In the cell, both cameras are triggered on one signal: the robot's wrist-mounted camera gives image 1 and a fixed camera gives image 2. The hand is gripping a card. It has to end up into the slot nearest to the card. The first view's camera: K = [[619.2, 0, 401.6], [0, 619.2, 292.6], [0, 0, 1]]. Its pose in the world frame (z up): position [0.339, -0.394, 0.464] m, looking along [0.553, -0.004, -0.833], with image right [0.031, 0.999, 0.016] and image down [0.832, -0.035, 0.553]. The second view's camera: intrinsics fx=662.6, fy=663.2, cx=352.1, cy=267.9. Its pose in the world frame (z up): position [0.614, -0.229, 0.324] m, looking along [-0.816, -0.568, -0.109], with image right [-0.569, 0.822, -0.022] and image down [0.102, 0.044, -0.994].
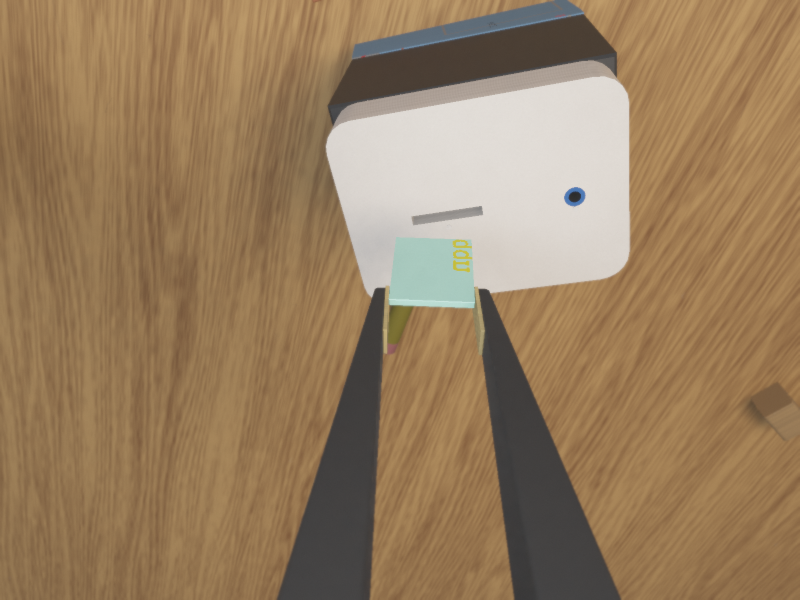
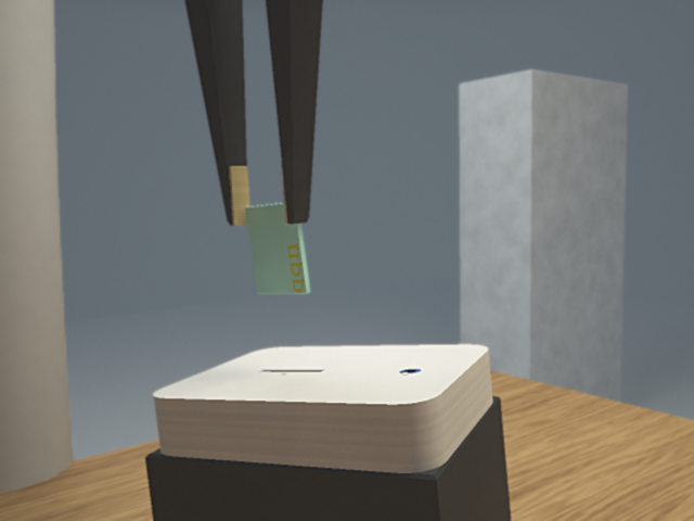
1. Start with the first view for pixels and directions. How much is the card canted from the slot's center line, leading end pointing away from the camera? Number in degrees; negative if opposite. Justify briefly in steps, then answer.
If it were straight, the card would be seen about 30° from end-on
It's seen about 33° from end-on
Its tail end leans 33 - 30 = 3° away from the camera, so its leading end points towards the camera
Answer: -3
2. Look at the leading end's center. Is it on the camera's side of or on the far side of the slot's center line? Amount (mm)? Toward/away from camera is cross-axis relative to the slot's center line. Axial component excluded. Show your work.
The first view: leading end at [433, 240], slot at [447, 215]
The second view: leading end at [283, 293], slot at [291, 370]
Let g be the gap along the axis, d the offset away from the first view's camera, and s the offset to the right in the first view
s ≈ -4.2 mm
In the first view it looks 8.0 mm out along the axis: 0.46 g + 0.89 d + 0.02 s = 8.0
In the second view it looks 27.8 mm out along the axis: 0.98 g - 0.15 d - 0.14 s = 27.8
Solving: g = 27.0 mm, d = -4.9 mm
Answer: camera's side, 4.9 mm
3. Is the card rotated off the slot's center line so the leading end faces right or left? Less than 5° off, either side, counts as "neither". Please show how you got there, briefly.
Leading end at [433, 240]
30 mm back along its center line: [431, 299]
If it were straight, that would be at [430, 294]
The difference has a component of 1.5 px right
At about 3.57 px/mm, that's 1.5 / 3.57 = 0.4 mm
Its tail end leans asin(0.4 / 30) = 1° that way, so its leading end points left
Answer: neither
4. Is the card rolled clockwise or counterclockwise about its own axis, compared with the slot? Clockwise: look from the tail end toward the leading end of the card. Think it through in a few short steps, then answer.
Across its leading end, its midline runs from [396, 239] to [471, 242]
Matched to the slot, that would run from [396, 246] to [471, 235]
So it's rolled about 12° clockwise
Answer: clockwise
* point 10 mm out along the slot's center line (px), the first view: [446, 229]
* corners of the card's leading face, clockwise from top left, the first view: [396, 236], [471, 239], [471, 244], [396, 242]
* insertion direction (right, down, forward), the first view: [0.07, -0.57, 0.82]
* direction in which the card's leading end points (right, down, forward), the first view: [0.06, -0.62, 0.79]
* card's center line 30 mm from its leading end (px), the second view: [271, 210]
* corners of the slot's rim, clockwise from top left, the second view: [257, 371], [263, 369], [325, 369], [320, 372]
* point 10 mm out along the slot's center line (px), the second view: [288, 342]
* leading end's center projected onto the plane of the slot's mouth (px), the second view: [291, 366]
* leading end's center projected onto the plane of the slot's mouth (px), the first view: [435, 202]
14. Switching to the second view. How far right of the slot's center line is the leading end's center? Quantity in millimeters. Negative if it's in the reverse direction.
0.4
